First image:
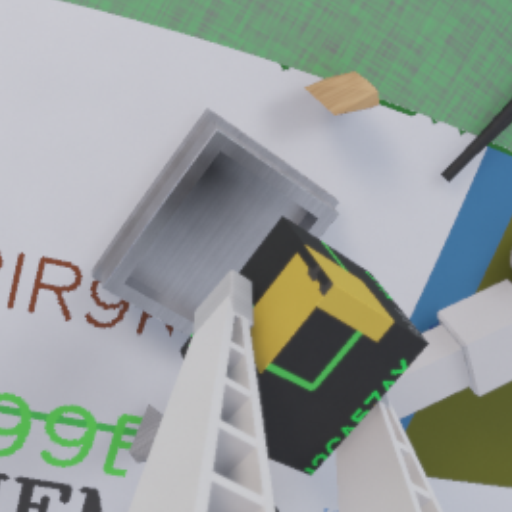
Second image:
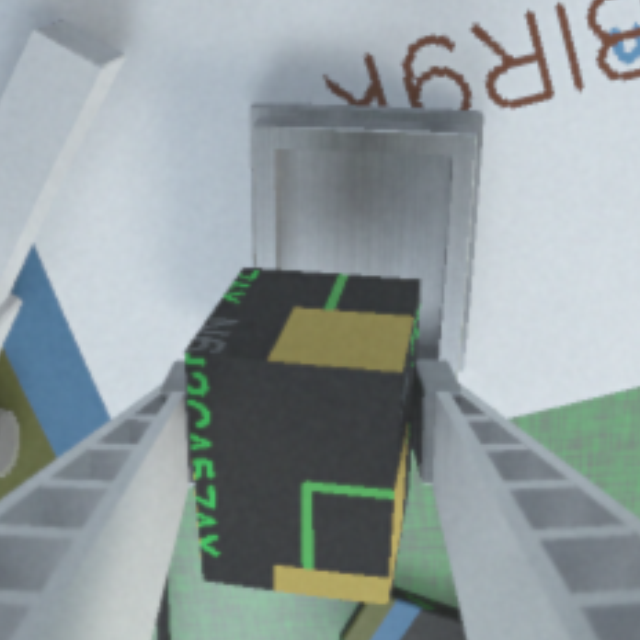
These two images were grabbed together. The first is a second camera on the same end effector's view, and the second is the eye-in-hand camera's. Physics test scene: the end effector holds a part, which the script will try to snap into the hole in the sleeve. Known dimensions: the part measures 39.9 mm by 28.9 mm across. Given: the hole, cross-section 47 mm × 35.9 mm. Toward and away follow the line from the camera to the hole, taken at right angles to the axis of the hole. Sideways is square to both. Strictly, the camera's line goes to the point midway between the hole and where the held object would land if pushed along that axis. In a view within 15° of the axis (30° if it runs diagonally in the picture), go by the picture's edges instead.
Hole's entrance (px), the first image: x=221, y=250
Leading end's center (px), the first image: x=276, y=310
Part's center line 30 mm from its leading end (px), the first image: x=319, y=385
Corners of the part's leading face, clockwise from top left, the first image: x=282, y=215, x=370, y=272, x=271, y=393, x=179, y=349
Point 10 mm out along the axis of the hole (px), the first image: x=227, y=264
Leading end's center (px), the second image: x=330, y=382
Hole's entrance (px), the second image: x=360, y=260
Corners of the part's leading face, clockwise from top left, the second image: x=243, y=266, x=421, y=279, x=409, y=487, x=251, y=471
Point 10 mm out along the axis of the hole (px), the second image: x=358, y=278
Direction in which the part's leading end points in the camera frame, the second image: [0.18, -0.39, 0.90]
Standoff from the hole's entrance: 43.2 mm
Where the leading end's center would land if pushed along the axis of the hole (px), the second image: x=345, y=283
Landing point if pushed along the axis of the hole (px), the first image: x=241, y=240
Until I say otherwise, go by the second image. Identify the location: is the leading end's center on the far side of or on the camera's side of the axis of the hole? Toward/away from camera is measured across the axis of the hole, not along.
Far side
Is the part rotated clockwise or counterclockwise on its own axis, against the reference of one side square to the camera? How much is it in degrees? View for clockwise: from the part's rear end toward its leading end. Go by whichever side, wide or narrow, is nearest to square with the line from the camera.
Counterclockwise, 17 deg
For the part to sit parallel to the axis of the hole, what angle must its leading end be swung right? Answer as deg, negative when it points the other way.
-5
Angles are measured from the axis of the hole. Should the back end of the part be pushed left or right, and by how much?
Right, 5°
